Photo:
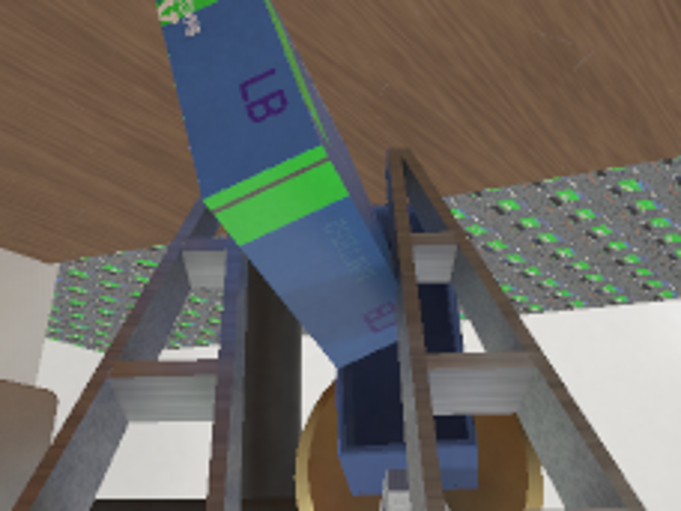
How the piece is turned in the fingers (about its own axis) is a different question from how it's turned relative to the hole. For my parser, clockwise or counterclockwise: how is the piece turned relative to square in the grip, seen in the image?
counterclockwise
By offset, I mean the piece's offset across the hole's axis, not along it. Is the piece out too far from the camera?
Yes
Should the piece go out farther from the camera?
No
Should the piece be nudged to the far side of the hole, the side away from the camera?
No
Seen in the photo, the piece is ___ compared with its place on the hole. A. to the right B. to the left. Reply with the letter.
B
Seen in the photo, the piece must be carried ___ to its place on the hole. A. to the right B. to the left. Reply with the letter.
A
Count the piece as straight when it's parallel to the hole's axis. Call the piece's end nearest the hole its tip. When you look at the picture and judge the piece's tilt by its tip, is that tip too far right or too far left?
The tip is too far right.
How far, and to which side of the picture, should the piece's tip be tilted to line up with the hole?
10° to the left
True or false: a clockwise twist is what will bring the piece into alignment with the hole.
True
